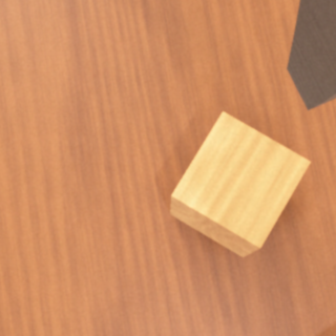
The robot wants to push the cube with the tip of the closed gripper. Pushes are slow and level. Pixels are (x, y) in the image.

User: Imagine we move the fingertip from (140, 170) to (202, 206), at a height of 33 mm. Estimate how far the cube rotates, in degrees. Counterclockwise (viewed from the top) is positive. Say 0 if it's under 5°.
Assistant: 30
